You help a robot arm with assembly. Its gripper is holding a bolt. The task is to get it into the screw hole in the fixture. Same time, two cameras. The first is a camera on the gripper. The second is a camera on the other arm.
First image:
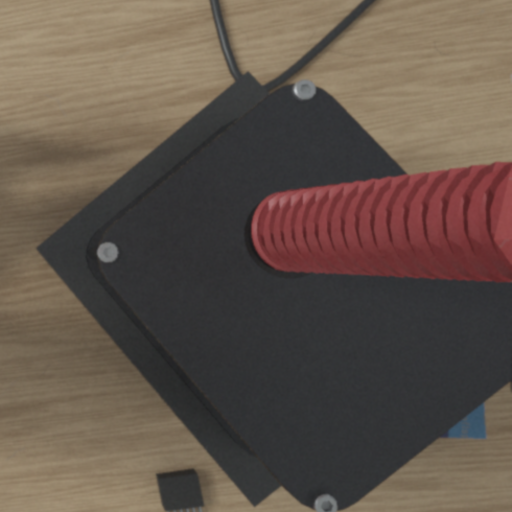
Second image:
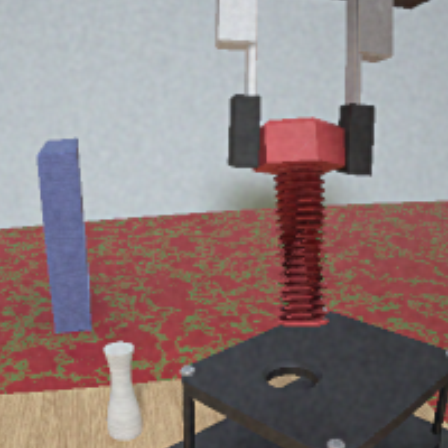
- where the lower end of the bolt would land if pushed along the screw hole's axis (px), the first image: (241, 235)
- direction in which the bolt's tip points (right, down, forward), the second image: [0.03, 1.00, 0.03]

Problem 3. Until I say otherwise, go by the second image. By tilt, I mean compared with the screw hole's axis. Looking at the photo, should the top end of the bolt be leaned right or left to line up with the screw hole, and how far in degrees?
Right, 3°

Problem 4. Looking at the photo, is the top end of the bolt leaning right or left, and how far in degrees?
Left, 3°
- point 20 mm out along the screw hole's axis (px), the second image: (295, 330)
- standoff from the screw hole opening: 29 mm
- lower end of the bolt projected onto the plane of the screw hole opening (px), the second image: (298, 391)

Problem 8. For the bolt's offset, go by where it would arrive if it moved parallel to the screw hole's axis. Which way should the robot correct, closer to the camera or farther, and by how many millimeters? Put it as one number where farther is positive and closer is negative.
+13 mm

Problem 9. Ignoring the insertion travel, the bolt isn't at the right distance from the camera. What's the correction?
Move it farther from the camera.
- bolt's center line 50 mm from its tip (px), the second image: (299, 188)
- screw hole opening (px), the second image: (292, 374)
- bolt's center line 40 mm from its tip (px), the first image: (457, 224)
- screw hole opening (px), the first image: (288, 235)
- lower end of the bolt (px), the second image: (303, 323)
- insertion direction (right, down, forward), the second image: [0.06, 0.94, 0.34]

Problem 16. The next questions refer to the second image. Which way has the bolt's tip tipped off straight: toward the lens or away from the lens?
Toward the lens, by 18°.

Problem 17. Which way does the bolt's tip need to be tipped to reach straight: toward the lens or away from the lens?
Away from the lens, by 18°.
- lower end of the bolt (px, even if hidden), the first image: (284, 230)

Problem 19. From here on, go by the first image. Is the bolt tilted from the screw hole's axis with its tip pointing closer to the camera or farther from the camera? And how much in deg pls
closer, 18°

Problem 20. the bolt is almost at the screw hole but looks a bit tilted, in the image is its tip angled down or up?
its tip is angled up.

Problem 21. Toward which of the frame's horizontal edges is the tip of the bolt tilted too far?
Toward the top edge

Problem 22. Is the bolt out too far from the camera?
No
